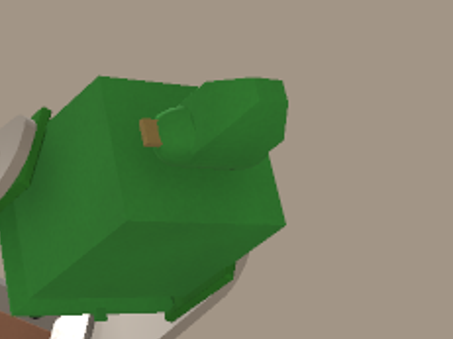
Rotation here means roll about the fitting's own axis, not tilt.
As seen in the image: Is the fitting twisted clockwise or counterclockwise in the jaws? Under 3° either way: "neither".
counterclockwise
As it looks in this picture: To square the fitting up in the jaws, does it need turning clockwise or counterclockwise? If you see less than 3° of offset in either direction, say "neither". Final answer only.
clockwise
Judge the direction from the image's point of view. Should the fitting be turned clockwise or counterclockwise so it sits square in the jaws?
clockwise
